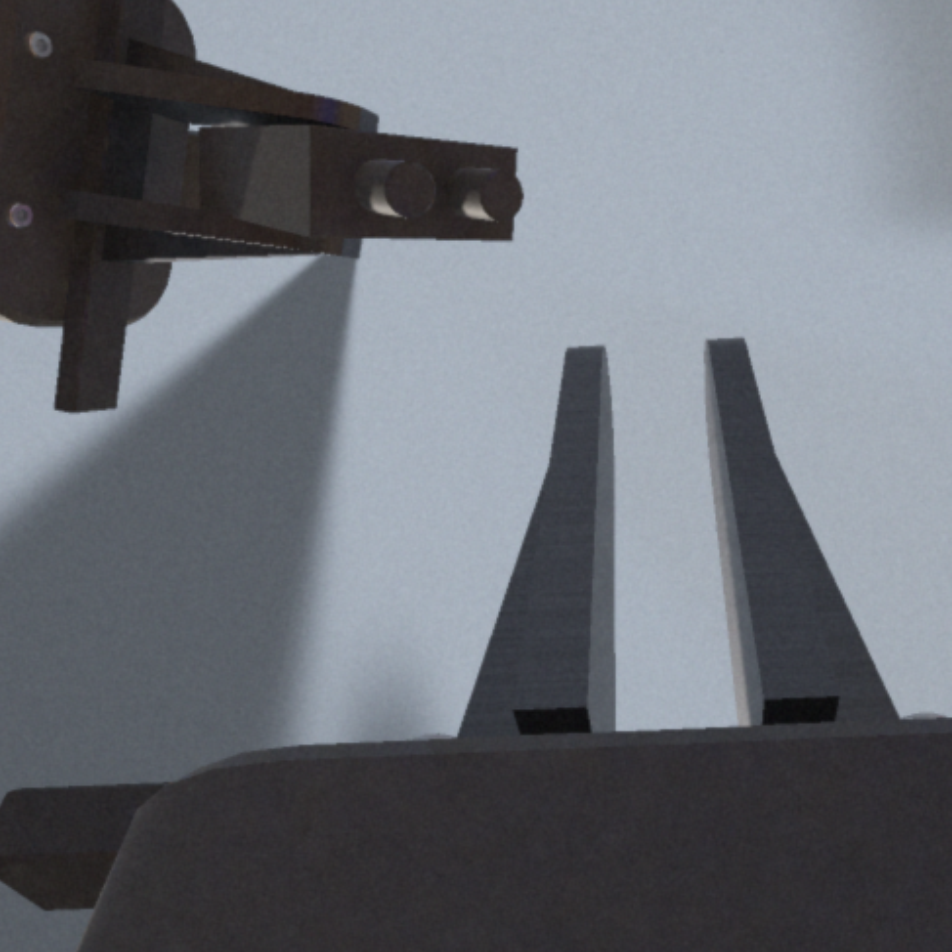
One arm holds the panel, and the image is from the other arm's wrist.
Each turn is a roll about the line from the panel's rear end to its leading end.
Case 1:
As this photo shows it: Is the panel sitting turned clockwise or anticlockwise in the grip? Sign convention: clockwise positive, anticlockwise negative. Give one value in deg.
-8.5

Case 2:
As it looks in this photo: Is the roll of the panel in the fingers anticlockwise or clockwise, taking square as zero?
Anticlockwise
